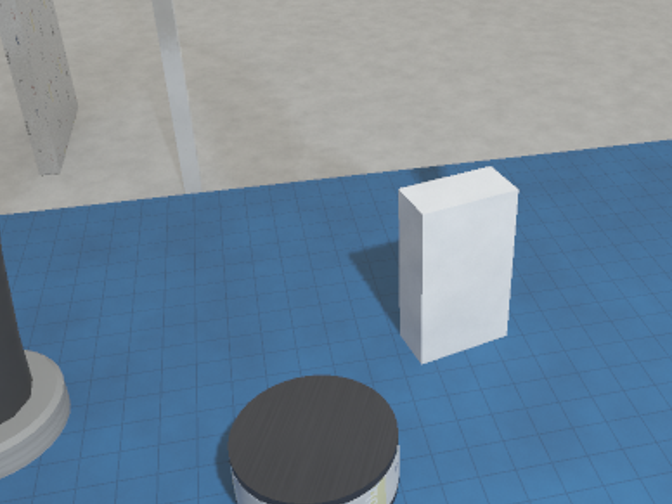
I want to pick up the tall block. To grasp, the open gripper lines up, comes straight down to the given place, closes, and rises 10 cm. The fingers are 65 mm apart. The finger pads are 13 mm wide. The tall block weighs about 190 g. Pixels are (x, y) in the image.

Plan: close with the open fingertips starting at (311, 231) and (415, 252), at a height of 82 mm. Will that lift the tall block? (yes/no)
no
